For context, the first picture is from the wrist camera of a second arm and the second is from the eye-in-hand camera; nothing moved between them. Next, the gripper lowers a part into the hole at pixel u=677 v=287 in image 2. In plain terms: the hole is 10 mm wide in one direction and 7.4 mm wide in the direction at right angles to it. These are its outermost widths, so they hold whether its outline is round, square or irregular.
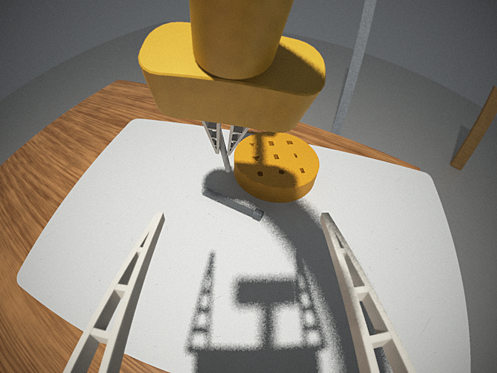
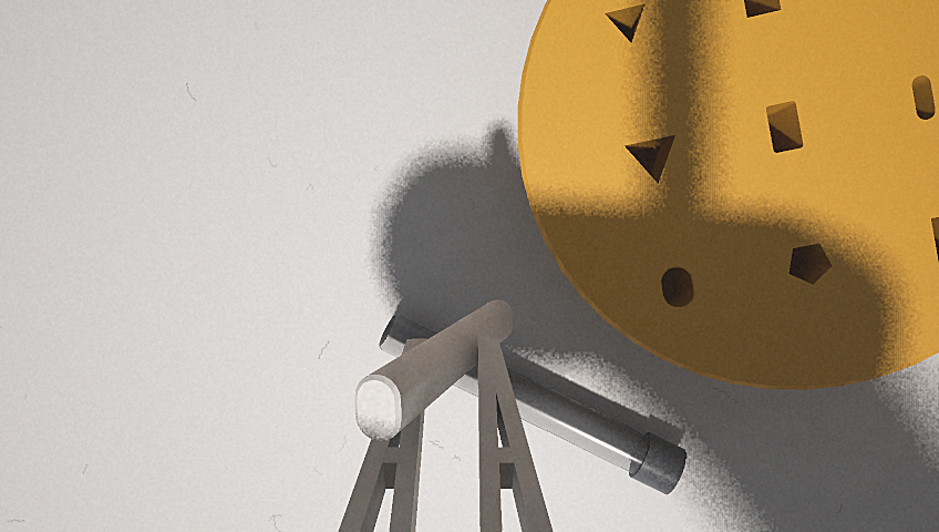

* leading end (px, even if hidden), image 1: (228, 170)

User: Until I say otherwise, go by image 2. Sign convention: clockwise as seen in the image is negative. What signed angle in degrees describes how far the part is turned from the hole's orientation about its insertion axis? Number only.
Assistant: -11

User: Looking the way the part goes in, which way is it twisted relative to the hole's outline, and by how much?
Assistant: Clockwise, 11°
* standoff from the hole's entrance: 9.9 mm

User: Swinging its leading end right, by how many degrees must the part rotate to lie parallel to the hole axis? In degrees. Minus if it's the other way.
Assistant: -10

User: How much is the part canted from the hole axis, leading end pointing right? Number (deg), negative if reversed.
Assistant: 10
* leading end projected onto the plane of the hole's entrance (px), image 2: (502, 313)
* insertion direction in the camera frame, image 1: [-0.05, 0.67, 0.74]
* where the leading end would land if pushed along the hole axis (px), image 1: (228, 175)
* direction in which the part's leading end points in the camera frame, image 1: [0.12, 0.64, 0.76]
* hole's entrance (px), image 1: (260, 173)
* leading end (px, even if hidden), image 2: (499, 319)
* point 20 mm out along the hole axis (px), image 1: (261, 163)

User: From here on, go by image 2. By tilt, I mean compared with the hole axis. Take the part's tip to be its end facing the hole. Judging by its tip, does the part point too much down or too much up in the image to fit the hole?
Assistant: up
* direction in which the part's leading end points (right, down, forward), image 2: [0.29, -0.10, 0.95]
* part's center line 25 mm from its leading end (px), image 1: (225, 156)
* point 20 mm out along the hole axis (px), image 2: (694, 296)

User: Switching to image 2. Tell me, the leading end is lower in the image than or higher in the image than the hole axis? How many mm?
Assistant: 7.3 mm lower

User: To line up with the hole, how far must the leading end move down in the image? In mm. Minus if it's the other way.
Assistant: -7.3

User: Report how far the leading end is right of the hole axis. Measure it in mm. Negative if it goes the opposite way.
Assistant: -43.7
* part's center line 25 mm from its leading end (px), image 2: (469, 341)
